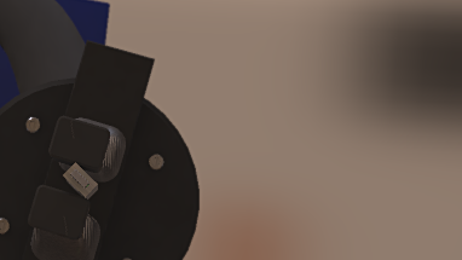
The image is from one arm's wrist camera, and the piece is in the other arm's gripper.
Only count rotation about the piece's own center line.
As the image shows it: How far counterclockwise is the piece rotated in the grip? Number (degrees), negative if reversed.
-28
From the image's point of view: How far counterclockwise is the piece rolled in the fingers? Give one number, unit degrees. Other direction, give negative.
-28
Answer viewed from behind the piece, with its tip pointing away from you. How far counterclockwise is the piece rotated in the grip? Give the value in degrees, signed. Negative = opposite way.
28
